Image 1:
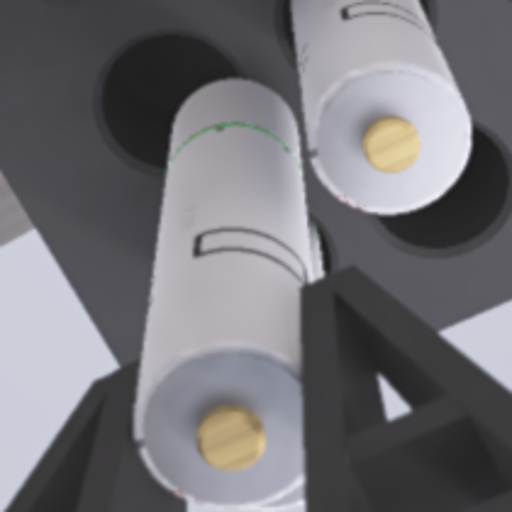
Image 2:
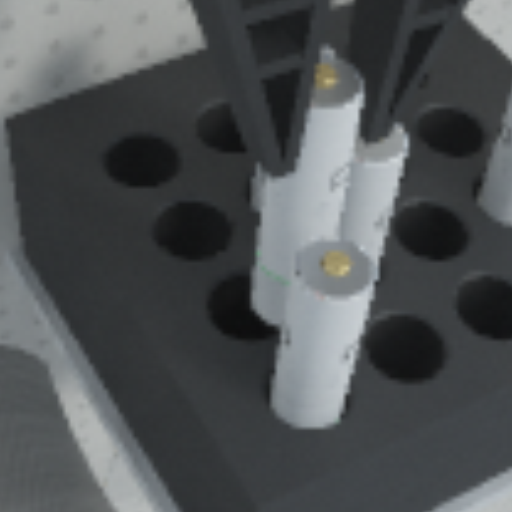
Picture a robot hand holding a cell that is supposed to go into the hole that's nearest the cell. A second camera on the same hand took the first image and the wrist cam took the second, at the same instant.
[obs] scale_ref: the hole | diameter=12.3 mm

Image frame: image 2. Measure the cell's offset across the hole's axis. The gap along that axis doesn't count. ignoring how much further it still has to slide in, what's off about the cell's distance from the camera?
it's too close

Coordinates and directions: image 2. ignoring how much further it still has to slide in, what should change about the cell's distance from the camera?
make it farther

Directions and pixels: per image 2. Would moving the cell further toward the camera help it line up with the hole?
No

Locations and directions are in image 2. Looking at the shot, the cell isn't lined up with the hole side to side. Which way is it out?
Right

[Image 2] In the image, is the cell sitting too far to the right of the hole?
Yes

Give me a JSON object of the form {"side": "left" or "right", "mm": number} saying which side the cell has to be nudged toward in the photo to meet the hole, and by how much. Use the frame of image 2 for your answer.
{"side": "left", "mm": 5.6}
